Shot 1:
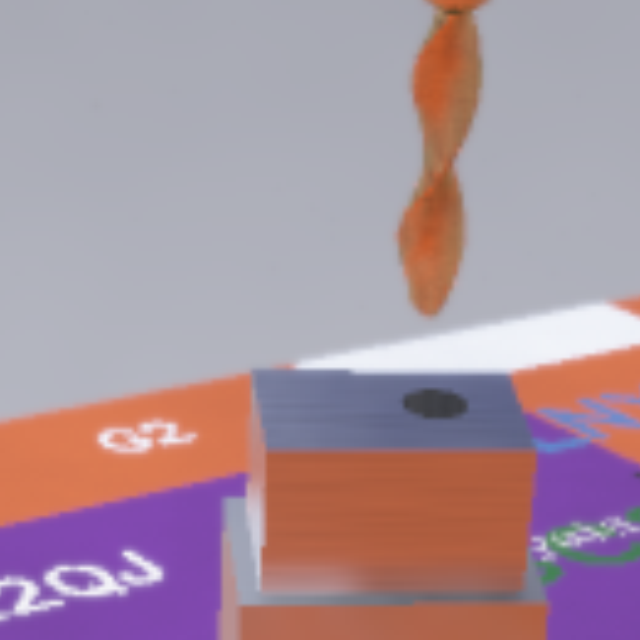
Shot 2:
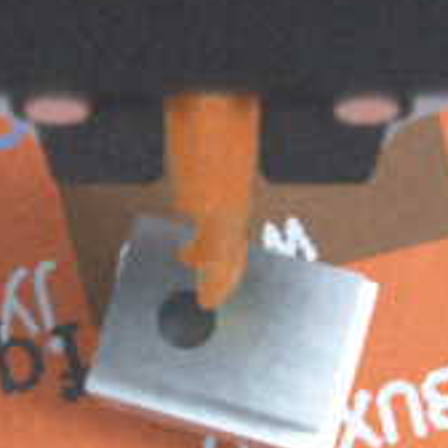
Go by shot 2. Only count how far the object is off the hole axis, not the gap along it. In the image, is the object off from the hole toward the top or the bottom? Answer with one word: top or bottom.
top

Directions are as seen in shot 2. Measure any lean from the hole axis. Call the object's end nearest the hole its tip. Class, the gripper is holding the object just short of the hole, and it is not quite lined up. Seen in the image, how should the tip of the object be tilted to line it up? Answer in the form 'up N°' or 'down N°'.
up 6°

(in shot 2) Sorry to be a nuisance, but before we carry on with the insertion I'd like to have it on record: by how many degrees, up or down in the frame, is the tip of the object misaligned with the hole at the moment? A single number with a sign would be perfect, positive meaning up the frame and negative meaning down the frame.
-6°

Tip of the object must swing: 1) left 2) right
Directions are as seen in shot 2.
2

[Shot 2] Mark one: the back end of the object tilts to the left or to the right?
right

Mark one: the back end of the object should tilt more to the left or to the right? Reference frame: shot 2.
left

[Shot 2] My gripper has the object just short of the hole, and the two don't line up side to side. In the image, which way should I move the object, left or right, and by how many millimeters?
Left, 4 mm
